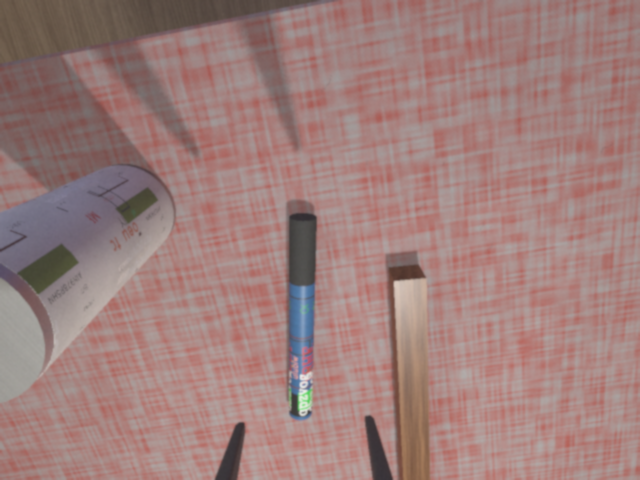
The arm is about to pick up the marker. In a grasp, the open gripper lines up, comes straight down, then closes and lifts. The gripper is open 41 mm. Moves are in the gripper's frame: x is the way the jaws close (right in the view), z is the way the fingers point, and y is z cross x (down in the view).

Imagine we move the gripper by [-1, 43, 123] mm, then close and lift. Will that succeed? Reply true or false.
true
